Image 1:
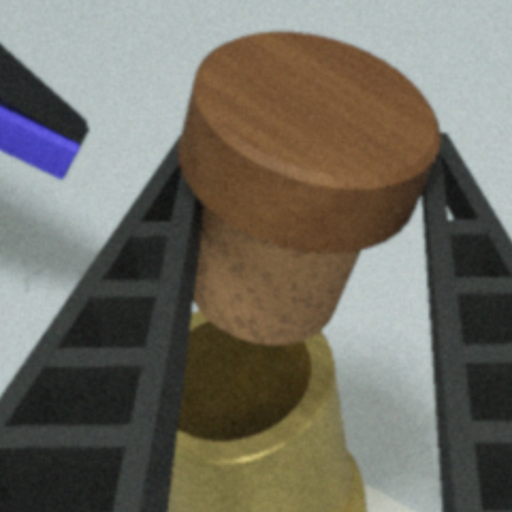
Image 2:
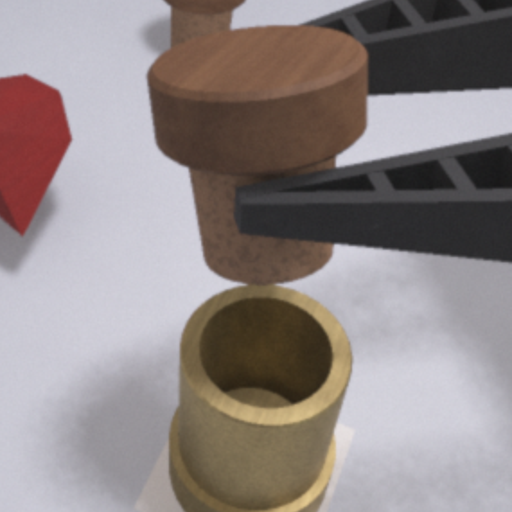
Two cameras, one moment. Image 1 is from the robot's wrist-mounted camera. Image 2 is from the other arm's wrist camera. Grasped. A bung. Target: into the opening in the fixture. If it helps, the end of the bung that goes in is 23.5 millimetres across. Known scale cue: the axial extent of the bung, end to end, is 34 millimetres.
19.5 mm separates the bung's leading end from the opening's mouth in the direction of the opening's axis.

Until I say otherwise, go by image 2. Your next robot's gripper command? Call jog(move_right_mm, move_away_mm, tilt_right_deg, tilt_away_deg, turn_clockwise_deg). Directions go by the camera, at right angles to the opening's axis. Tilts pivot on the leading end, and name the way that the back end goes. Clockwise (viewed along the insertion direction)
jog(2.1, -6.9, 10, -18, 0)
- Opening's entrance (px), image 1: (233, 374)
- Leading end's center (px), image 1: (262, 286)
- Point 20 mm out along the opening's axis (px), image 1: (213, 284)
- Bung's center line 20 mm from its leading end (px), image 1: (295, 180)
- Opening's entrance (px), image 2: (265, 349)
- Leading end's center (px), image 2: (267, 250)
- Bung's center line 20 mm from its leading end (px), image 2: (260, 141)
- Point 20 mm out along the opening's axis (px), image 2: (276, 281)
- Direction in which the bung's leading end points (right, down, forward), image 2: [0.13, 0.86, 0.50]
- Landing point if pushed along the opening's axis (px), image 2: (258, 318)
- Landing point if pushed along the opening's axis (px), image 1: (279, 374)
